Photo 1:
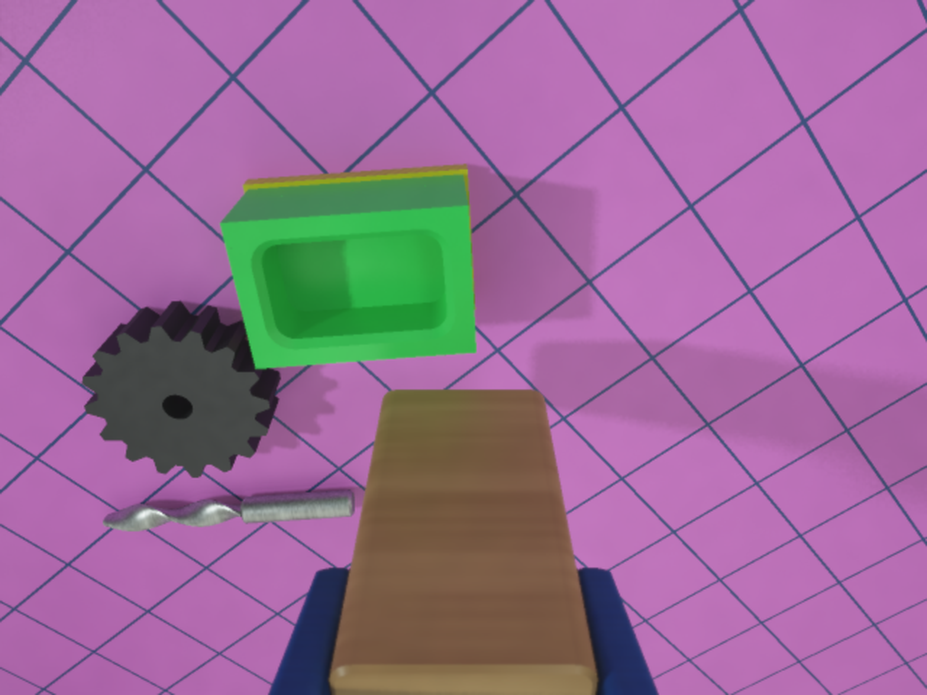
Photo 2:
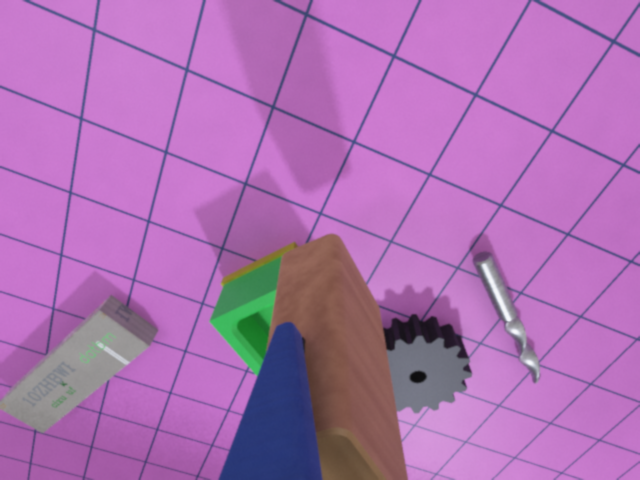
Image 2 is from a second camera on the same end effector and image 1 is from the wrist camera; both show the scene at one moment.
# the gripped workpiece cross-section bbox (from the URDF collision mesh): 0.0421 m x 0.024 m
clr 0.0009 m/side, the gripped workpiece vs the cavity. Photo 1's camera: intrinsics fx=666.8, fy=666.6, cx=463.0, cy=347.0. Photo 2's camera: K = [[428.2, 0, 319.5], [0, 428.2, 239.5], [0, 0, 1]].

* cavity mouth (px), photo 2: (283, 349)
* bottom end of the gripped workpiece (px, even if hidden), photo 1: (463, 425)
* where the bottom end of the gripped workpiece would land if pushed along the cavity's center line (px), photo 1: (462, 411)
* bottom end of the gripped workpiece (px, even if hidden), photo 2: (332, 284)
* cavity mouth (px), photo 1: (355, 291)
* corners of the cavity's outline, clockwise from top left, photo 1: (255, 249), (441, 235), (448, 331), (277, 343)
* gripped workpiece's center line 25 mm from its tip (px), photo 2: (333, 329)
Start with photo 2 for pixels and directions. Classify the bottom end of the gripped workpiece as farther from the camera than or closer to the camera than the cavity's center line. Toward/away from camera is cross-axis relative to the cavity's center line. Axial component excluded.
closer
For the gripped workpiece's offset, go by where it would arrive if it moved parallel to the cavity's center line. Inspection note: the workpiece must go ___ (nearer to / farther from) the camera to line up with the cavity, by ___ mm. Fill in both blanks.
Farther from, 41.5 mm
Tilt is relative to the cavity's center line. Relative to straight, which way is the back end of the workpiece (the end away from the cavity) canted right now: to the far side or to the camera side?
Far side
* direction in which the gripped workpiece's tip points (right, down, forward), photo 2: [0.01, -0.51, 0.86]
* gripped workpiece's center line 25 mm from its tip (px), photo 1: (463, 489)
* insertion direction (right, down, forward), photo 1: [-0.04, -0.49, 0.87]
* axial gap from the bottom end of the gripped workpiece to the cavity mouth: 6.4 mm
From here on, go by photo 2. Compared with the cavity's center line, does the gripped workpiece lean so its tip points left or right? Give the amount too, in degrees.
1.4° left
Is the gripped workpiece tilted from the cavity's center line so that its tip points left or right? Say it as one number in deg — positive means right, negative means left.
-1.4
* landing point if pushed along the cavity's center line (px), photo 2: (332, 274)
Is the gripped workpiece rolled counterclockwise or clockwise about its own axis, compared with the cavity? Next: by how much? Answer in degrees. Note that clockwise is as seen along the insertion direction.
3.4° clockwise
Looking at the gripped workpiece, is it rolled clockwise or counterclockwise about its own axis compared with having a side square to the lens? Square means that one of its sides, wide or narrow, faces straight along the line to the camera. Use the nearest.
counterclockwise
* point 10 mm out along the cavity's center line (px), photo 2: (281, 366)
